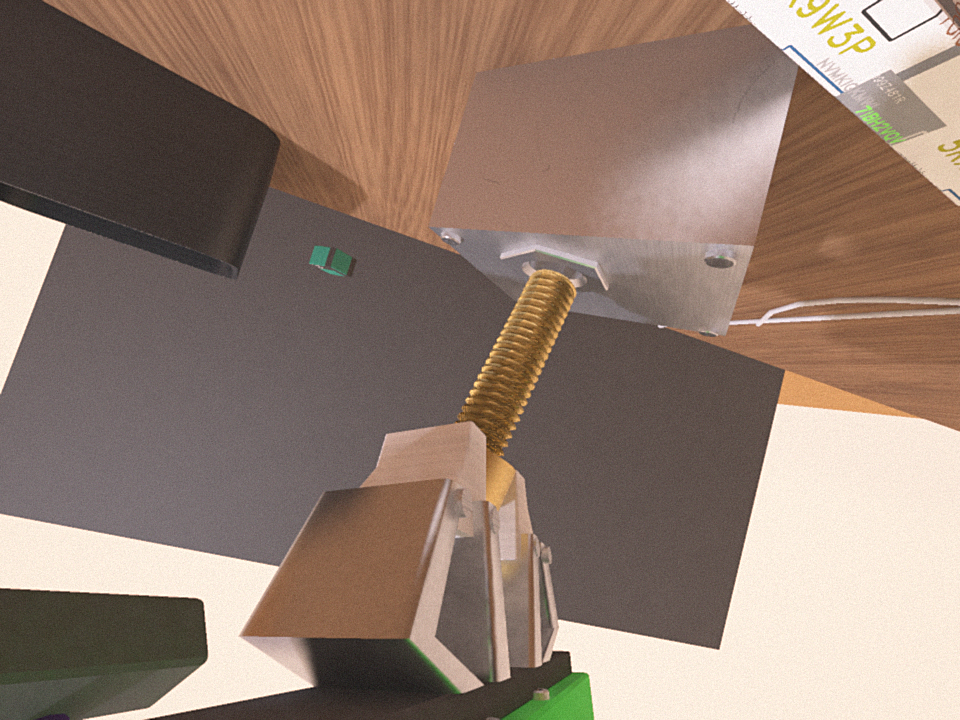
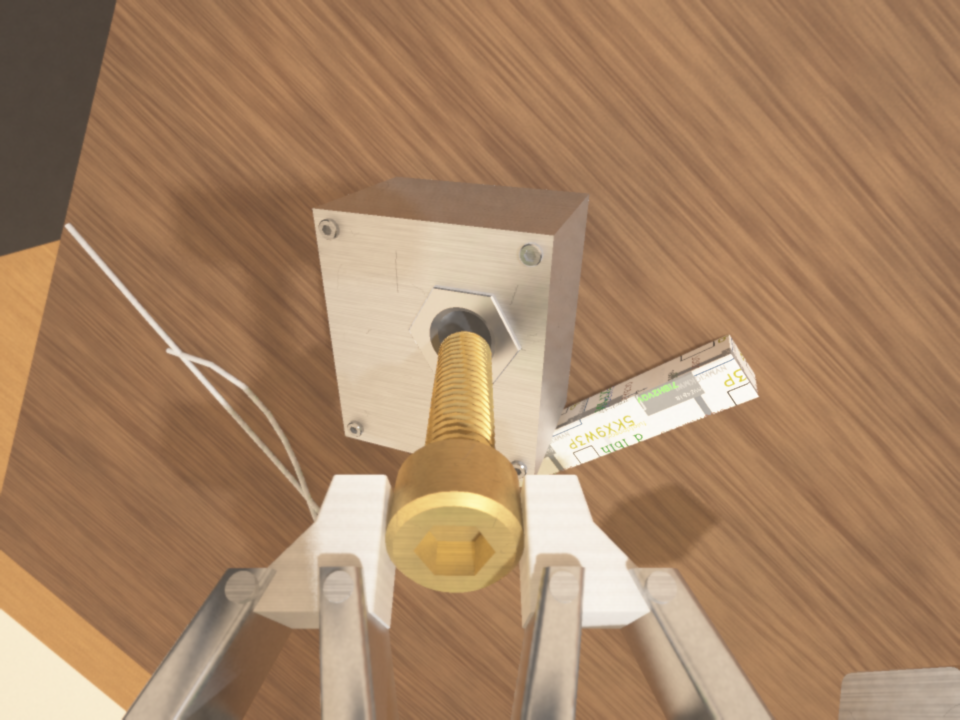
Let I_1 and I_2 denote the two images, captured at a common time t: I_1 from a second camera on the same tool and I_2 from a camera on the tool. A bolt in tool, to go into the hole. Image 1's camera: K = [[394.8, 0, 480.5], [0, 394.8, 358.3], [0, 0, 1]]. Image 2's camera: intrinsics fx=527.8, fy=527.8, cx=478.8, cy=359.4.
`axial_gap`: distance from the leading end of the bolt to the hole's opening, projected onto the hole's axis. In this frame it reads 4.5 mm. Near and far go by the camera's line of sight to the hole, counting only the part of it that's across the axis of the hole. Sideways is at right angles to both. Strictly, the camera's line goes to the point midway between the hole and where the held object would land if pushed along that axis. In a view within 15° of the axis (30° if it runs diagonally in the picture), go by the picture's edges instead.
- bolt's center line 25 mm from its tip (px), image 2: (462, 400)
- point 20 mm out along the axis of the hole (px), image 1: (536, 333)
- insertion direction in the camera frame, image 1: [0.28, -0.96, 0.07]
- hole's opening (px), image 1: (553, 274)
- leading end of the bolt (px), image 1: (553, 285)
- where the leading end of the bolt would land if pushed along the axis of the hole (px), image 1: (557, 272)
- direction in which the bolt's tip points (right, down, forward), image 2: [0.00, -0.48, 0.88]
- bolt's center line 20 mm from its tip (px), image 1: (528, 337)
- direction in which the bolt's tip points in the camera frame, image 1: [0.44, -0.83, 0.36]
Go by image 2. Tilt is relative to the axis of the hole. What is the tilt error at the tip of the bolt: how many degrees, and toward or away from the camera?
12.6° away from the camera
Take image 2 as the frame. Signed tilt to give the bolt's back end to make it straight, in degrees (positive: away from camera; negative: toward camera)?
+12.6°
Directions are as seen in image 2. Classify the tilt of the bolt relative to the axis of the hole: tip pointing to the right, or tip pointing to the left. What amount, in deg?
15.9° left
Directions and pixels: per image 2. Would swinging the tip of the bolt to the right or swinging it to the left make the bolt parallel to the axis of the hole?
right
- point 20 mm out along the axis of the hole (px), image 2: (434, 371)
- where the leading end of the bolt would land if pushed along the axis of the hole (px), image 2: (470, 347)
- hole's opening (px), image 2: (461, 340)
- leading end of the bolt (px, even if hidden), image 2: (464, 354)
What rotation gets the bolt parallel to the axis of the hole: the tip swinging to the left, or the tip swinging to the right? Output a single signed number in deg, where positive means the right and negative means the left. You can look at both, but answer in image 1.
-8.6
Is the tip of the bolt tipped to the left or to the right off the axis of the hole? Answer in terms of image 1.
right
